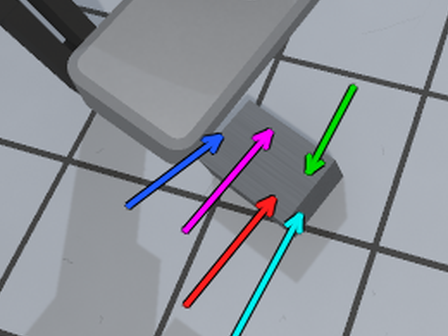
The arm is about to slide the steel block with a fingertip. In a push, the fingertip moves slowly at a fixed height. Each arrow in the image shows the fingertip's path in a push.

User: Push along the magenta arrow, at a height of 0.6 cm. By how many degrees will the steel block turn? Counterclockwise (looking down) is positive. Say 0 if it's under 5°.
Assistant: -43
